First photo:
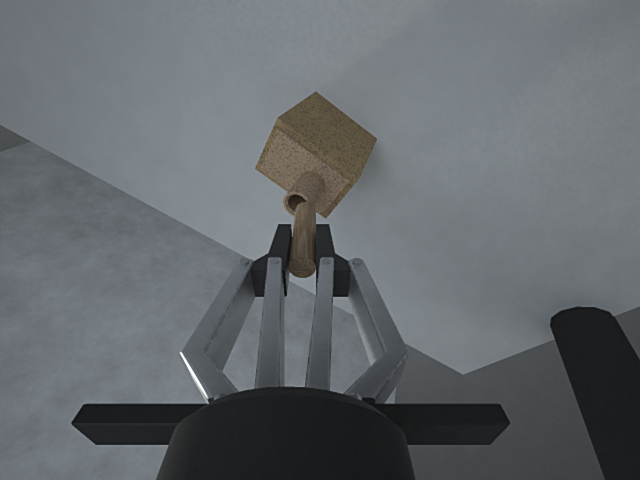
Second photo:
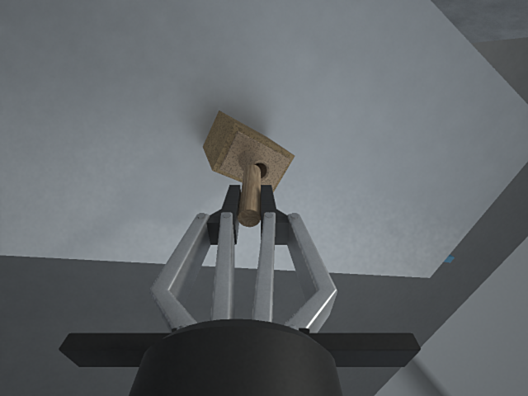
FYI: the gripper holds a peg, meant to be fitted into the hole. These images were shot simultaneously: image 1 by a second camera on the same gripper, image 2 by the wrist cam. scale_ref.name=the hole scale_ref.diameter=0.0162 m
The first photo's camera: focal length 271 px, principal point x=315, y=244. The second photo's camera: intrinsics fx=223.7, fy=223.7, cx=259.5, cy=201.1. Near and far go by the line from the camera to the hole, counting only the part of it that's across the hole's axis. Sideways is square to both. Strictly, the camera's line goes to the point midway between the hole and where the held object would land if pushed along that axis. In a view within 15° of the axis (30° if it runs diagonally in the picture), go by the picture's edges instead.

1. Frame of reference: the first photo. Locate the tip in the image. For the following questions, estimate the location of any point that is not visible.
x=305, y=211
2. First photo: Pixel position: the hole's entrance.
x=296, y=205
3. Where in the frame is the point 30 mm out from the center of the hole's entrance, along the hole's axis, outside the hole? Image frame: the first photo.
x=280, y=228
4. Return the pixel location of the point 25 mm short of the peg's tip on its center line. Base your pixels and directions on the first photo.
x=304, y=229
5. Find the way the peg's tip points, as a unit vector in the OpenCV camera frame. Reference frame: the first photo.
[0.00, -0.58, 0.82]
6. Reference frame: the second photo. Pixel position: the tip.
x=252, y=172
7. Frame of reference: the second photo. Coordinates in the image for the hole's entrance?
x=259, y=171
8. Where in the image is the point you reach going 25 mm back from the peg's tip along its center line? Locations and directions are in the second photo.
x=251, y=186
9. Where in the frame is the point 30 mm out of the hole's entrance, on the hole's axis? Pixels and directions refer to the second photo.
x=271, y=185
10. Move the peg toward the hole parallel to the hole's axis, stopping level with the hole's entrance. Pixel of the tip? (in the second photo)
x=251, y=170
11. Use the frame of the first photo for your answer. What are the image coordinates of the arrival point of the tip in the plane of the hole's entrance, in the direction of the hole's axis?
x=306, y=209
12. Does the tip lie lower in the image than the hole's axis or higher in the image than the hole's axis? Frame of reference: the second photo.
higher
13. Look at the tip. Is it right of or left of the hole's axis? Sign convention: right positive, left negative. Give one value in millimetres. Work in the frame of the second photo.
-8
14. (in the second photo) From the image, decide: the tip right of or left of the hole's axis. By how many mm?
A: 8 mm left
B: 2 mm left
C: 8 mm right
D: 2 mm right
A
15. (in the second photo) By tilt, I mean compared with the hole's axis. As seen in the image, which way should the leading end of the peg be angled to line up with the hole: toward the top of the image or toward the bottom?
bottom
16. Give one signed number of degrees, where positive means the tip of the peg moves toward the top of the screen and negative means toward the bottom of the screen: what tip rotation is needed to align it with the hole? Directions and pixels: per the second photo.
-6
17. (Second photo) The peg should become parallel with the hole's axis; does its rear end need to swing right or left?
right
